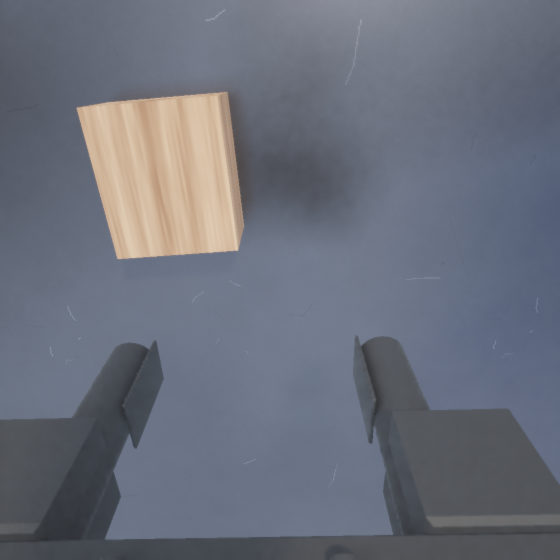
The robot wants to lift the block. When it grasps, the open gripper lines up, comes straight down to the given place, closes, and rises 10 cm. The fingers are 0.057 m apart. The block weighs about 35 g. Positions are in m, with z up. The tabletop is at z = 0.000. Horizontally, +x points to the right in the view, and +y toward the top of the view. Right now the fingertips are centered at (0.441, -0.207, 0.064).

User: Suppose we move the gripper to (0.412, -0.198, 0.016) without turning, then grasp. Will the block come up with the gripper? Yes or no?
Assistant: No
